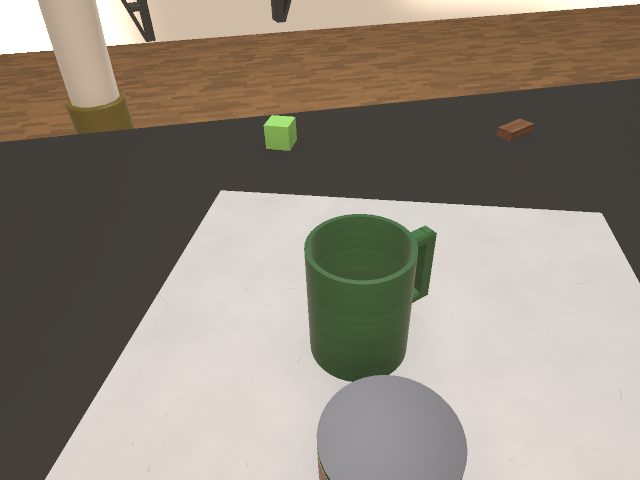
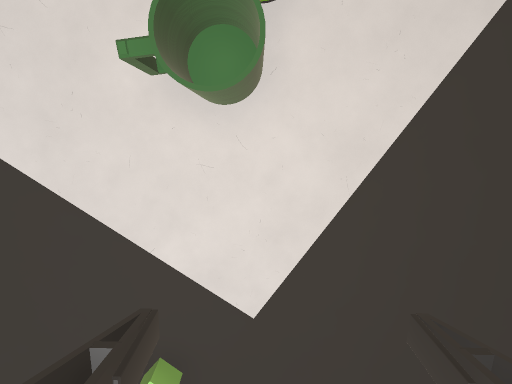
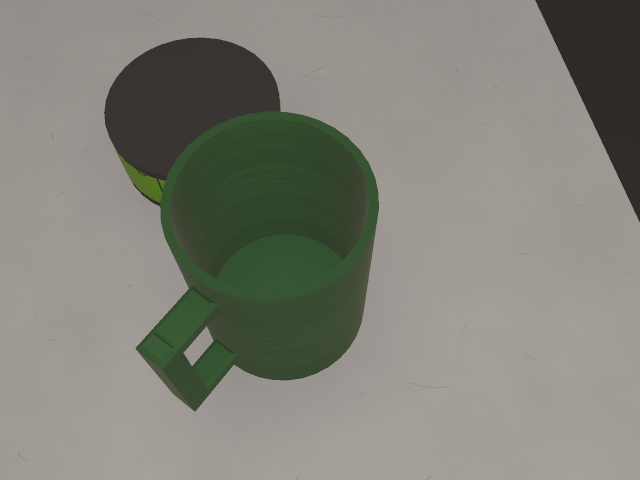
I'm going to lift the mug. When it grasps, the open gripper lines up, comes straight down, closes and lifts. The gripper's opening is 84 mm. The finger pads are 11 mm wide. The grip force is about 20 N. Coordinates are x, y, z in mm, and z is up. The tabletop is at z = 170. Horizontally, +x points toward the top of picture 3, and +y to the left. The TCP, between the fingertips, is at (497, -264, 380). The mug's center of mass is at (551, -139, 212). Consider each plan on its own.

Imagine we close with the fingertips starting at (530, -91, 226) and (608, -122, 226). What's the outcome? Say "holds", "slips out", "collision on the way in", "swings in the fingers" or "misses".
slips out

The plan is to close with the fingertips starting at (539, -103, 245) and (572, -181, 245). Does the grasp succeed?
Yes

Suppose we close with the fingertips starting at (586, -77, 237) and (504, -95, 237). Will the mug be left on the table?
Yes
